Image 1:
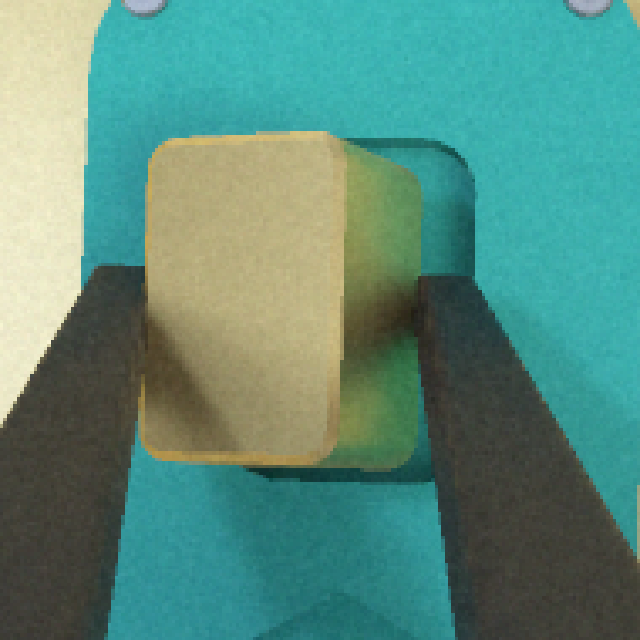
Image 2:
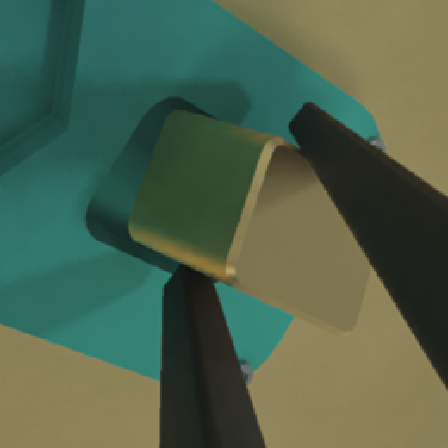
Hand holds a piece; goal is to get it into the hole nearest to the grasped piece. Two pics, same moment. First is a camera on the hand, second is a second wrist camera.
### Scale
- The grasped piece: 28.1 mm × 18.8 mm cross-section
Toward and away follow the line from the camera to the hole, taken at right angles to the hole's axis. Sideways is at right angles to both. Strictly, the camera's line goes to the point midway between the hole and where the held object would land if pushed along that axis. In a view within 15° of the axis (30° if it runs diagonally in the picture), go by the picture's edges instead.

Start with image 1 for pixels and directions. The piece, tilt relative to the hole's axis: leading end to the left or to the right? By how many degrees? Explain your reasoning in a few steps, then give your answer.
Leading end at [328, 318]
20 mm back along its center line: [237, 297]
If it were straight, that would be at [305, 296]
The difference has a component of 69.8 px to the left
At about 11.75 px/mm, that's 69.8 / 11.75 = 5.9 mm
Its rear end leans asin(5.9 / 20) = 17° that way, so its leading end points to the right
Final answer: Right, 17 deg
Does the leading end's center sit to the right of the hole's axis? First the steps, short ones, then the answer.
Leading end at [328, 318], hole at [348, 308]
Gap along the axis ≈ 4.2 mm
Pushed straight in, it lands at [332, 322]
Its miss has a component of 16.0 px to the left
Scale that way ≈ 10.39 px/mm
Offset = 16.0 / 10.39 = 1.5 mm
Final answer: No
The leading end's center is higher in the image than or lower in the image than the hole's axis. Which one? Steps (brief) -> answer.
Leading end at [328, 318], hole at [348, 308]
Gap along the axis ≈ 4.2 mm
Pushed straight in, it lands at [332, 322]
Its miss has a component of 13.1 px toward the bottom of the picture
Scale that way ≈ 10.38 px/mm
Offset = 13.1 / 10.38 = 1.3 mm
Final answer: Lower
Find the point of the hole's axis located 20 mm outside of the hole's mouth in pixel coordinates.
[328, 286]
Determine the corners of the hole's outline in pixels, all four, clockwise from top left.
[231, 136], [477, 138], [469, 485], [220, 478]
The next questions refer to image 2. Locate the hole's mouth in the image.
[191, 195]
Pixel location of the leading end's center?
[206, 199]
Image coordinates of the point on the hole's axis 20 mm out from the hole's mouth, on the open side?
[274, 277]
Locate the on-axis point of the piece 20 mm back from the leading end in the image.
[314, 240]
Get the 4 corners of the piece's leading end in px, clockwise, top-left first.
[169, 109], [277, 173], [242, 284], [124, 228]
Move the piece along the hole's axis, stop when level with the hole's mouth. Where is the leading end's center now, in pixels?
[190, 183]
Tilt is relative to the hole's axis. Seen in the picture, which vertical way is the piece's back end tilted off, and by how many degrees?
Up, 17°
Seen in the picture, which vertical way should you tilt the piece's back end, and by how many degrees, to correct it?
Down, 17°
